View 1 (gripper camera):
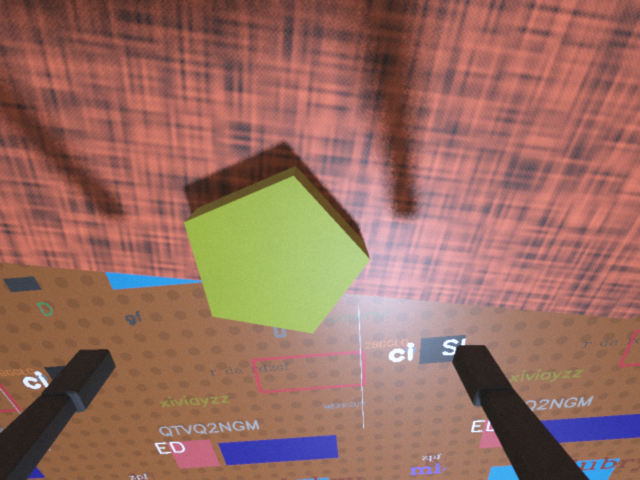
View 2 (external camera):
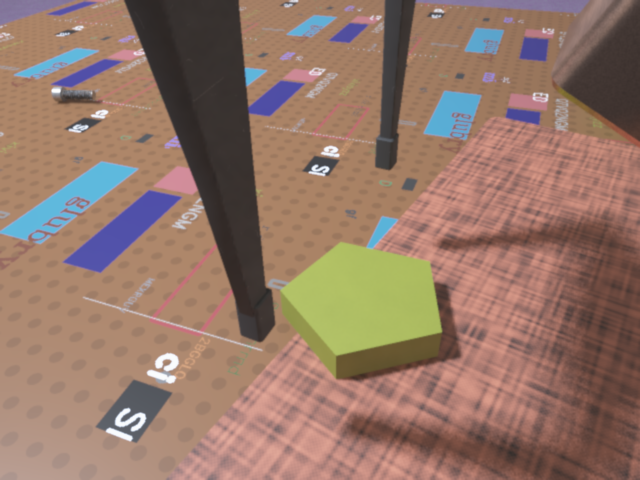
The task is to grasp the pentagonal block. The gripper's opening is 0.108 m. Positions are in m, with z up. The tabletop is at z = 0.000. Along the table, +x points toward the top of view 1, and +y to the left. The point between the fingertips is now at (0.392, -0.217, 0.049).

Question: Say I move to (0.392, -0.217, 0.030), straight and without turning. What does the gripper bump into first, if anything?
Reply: Nothing

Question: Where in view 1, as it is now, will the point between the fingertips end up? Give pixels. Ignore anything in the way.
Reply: (289, 315)

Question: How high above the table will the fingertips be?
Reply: 0.030 m

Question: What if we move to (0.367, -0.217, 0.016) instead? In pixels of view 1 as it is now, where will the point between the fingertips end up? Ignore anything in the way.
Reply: (294, 338)

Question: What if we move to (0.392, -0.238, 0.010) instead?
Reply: (339, 284)

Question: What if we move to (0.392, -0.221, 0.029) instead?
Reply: (299, 314)

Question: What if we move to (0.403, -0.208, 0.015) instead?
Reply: (267, 270)

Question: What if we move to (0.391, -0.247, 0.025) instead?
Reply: (365, 308)

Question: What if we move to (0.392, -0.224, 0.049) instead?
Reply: (304, 355)
